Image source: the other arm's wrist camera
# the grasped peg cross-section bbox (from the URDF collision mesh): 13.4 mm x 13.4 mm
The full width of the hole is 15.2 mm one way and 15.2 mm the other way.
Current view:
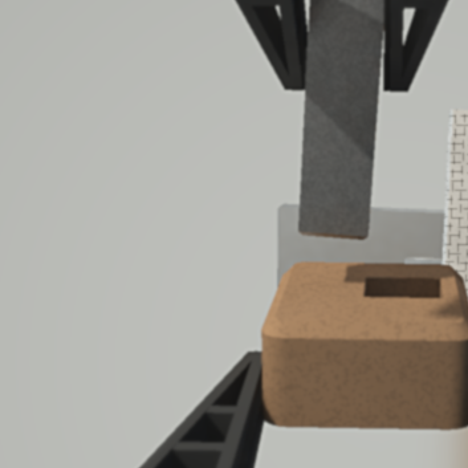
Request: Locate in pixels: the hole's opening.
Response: x=403, y=287

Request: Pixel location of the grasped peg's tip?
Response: x=334, y=231

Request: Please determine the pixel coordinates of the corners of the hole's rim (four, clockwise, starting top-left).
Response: x=366, y=276, x=440, y=277, x=444, y=298, x=364, y=296

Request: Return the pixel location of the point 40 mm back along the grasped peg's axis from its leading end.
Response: x=347, y=18

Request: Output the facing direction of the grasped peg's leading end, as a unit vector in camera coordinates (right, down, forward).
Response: [-0.08, 0.94, 0.33]

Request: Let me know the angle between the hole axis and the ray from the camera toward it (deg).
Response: 75 degrees

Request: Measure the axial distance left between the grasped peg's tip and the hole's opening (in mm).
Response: 10.3 mm

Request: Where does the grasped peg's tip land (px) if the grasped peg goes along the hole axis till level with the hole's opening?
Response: x=334, y=282

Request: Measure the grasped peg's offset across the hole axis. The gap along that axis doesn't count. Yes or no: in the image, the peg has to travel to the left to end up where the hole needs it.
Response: No

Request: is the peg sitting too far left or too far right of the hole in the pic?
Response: too far left

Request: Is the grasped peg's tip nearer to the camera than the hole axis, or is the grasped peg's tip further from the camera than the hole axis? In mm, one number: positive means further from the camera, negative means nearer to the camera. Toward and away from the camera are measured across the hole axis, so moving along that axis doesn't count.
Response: +3.2

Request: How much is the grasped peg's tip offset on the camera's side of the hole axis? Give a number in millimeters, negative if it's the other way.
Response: -3.2

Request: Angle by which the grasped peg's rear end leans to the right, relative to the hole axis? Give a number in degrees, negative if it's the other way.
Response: +4

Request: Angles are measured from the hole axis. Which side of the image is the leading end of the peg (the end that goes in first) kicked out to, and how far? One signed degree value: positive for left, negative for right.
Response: 4°

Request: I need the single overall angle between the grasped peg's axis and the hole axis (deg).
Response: 4 degrees
